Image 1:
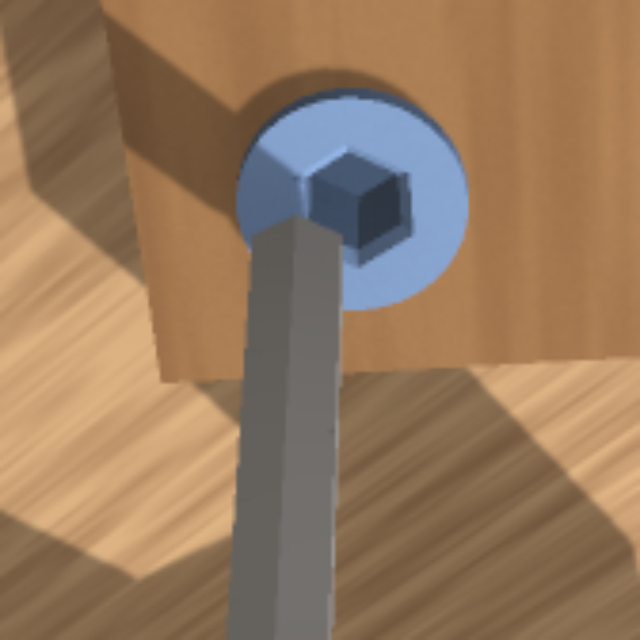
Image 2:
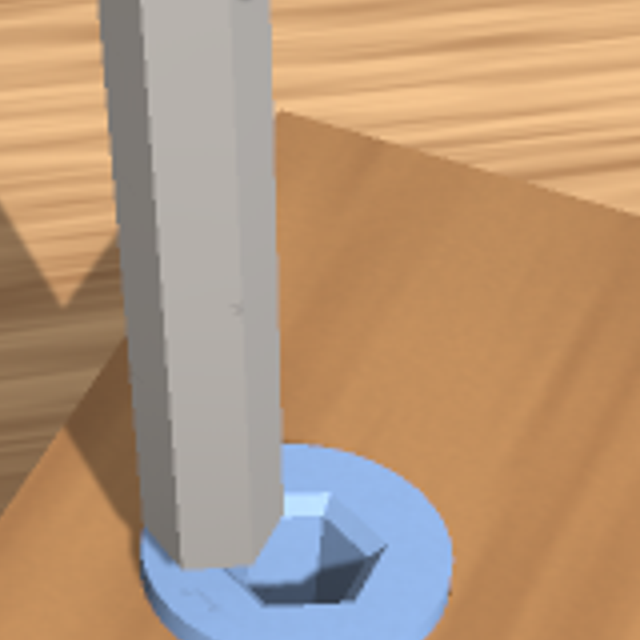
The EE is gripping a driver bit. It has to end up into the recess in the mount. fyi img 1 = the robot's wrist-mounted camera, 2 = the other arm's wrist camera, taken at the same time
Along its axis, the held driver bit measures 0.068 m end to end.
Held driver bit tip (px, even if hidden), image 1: (298, 251)
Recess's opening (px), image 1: (352, 207)
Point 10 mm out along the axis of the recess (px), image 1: (349, 268)
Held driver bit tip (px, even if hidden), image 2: (213, 524)
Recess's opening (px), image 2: (297, 548)
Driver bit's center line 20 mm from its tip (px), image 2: (201, 306)
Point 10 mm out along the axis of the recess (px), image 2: (308, 426)
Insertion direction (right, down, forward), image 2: [-0.05, 0.61, 0.79]
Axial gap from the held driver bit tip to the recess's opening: 2 mm
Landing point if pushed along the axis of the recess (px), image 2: (211, 551)
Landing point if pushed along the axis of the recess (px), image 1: (299, 237)
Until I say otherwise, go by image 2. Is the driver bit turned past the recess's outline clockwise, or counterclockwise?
clockwise
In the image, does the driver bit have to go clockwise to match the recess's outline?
No.
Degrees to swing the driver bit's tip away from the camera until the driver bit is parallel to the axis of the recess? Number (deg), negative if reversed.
-10.0
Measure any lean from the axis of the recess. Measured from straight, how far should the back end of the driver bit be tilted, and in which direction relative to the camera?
10.0°, away from the camera
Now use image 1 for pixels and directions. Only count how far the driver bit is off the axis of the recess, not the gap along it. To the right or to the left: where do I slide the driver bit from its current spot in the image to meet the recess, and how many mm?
To the right, 4 mm
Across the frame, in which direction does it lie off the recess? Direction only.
left
